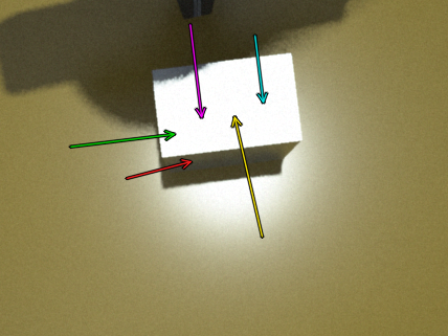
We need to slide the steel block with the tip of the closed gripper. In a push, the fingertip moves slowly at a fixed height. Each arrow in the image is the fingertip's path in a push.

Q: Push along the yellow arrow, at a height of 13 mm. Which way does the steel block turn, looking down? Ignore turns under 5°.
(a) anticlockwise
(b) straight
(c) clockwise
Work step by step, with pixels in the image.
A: The push goes from (262, 236) to (234, 117).
In the image, it goes mostly up.
The center of mass is at (224, 119). Projected to the push's height, it's at (223, 123).
The push's line passes right of the center of mass.
Pushing up, right of the center of mass, turns it counterclockwise.
Answer: a
